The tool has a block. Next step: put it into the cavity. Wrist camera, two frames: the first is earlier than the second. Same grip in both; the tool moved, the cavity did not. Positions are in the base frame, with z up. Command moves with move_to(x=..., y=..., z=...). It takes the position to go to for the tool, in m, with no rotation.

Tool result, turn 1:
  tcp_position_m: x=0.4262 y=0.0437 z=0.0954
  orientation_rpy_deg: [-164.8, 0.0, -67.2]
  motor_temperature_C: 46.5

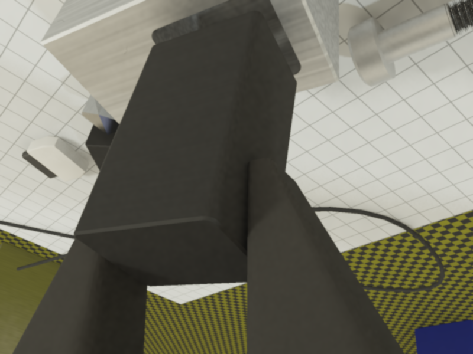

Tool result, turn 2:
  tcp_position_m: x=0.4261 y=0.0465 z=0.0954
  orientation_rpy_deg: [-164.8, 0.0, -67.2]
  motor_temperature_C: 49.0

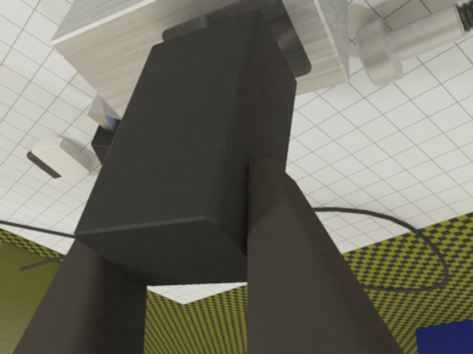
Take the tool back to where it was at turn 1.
move_to(x=0.4262, y=0.0437, z=0.0954)
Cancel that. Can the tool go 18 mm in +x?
move_to(x=0.4441, y=0.0465, z=0.0954)
